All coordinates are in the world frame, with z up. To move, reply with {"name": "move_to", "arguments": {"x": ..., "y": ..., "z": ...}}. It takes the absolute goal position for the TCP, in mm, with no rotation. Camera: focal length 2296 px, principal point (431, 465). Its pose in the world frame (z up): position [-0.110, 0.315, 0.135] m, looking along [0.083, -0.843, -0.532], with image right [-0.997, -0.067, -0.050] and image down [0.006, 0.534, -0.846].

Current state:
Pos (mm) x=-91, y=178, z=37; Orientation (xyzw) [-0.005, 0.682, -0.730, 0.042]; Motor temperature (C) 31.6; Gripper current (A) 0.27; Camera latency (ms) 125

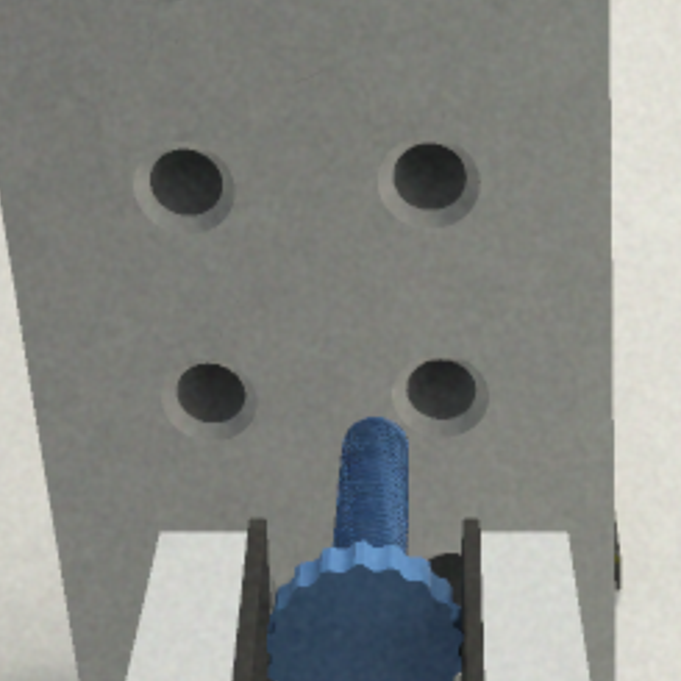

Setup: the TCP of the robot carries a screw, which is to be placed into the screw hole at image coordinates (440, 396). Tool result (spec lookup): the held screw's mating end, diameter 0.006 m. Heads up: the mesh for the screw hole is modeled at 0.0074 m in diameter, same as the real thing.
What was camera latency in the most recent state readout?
125 ms
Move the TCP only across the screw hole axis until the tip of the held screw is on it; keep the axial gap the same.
{"name": "move_to", "arguments": {"x": -94, "y": 178, "z": 19}}
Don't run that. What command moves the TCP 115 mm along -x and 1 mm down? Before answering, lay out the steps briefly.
Now at x=-91, y=178, z=37
Move by x=-115, y=0, z=-1
x: -91 - 115 = -206
y: 178 + 0 = 178
z: 37 - 1 = 36
=> {"name": "move_to", "arguments": {"x": -206, "y": 178, "z": 36}}
